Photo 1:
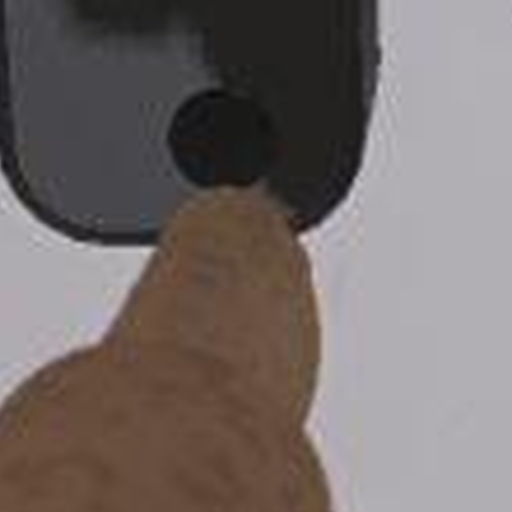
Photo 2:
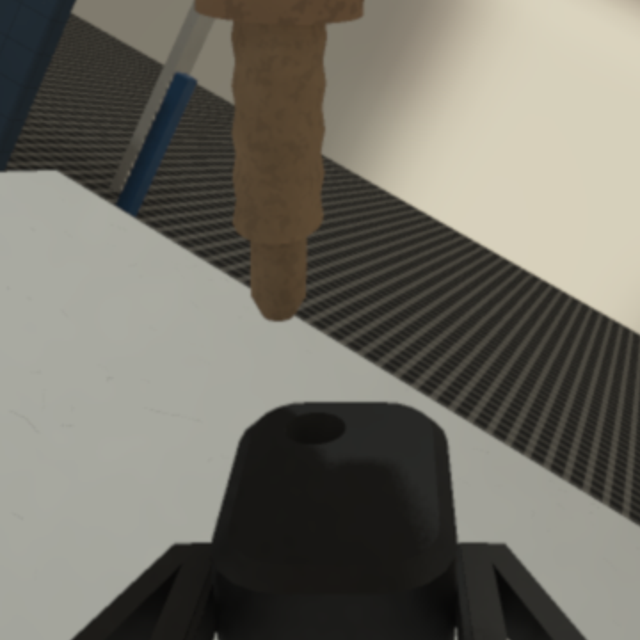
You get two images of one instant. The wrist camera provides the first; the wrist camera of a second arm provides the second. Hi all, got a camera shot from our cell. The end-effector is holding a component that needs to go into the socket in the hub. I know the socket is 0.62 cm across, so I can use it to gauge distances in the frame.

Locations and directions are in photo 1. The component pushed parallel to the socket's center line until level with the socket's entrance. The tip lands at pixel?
(288, 181)

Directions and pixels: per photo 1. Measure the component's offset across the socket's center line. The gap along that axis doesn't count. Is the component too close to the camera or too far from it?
Too far

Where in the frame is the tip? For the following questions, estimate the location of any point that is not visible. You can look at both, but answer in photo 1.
(266, 256)

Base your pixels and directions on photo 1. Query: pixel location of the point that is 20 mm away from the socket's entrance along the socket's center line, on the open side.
(171, 272)

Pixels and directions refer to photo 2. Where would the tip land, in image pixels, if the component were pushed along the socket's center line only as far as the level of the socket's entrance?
(282, 415)

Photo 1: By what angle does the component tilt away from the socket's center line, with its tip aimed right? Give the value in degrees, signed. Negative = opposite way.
+2.9

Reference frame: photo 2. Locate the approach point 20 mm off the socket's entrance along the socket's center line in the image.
(309, 244)

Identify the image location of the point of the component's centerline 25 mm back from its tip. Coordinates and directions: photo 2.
(279, 66)

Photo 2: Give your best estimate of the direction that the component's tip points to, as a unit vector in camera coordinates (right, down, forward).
[-0.05, 0.93, 0.36]

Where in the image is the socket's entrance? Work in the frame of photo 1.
(222, 140)

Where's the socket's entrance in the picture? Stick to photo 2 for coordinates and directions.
(315, 428)

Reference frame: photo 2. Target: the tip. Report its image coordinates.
(278, 314)

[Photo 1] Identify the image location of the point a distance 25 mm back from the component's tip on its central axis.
(173, 463)
